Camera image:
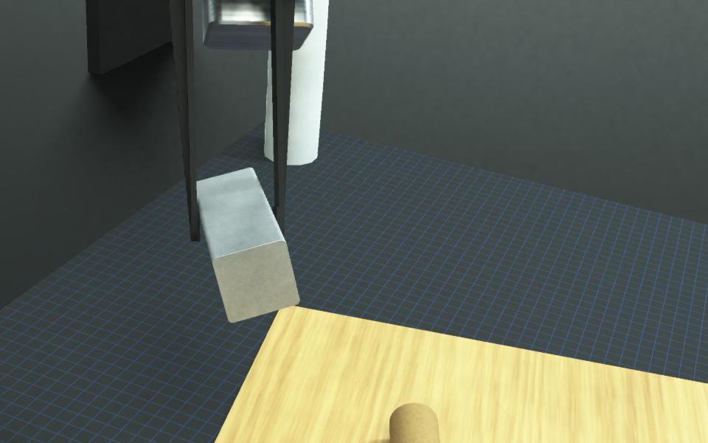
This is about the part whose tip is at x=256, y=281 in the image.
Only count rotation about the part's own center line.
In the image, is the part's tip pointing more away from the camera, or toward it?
toward
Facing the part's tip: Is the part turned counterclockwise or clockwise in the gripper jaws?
counterclockwise
